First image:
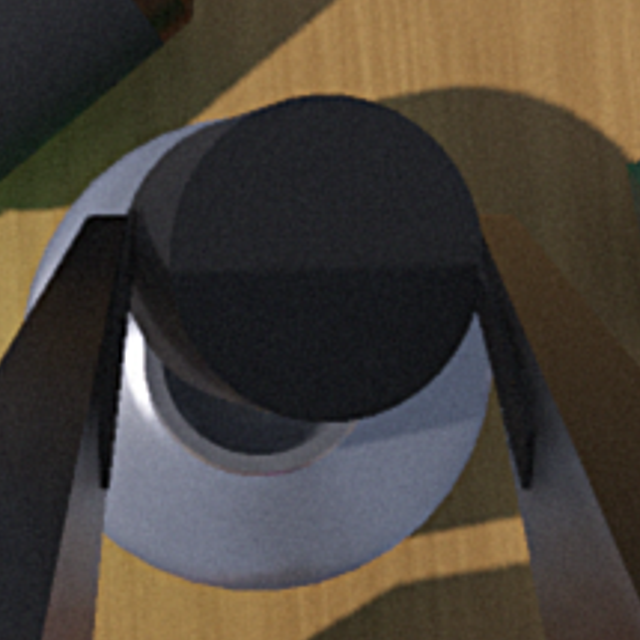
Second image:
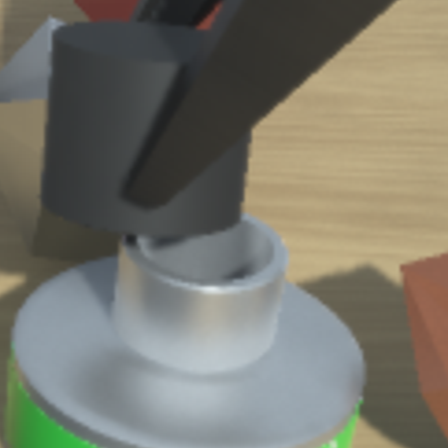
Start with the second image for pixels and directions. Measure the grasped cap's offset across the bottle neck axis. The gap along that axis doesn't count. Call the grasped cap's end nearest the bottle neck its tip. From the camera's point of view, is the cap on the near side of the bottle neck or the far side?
The near side.
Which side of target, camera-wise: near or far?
Near.
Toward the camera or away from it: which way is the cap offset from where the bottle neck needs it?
Toward
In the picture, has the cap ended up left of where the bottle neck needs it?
Yes
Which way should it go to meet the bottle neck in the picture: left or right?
Right
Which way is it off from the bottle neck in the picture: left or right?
Left
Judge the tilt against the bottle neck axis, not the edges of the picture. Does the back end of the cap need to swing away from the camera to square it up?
No
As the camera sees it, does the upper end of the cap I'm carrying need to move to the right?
Yes
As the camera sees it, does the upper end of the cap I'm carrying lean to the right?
No
